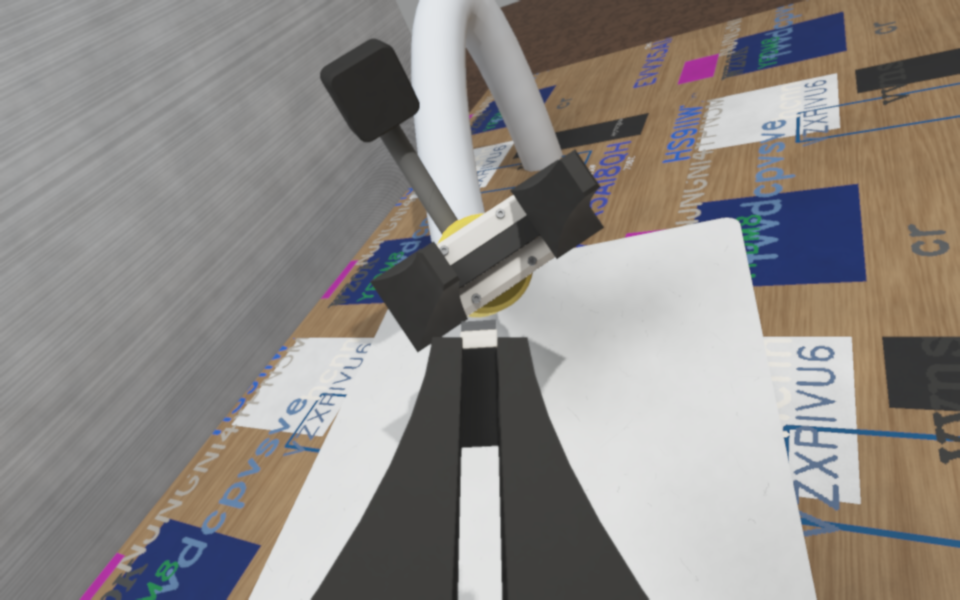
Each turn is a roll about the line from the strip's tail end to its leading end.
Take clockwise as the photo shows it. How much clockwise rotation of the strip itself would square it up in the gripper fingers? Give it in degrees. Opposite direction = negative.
5
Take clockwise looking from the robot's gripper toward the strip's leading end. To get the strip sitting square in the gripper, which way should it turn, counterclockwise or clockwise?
Clockwise
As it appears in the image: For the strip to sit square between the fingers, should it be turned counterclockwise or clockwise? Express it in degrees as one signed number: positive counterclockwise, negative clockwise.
-5
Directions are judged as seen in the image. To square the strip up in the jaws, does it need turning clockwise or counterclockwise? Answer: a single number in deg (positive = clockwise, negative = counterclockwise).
5
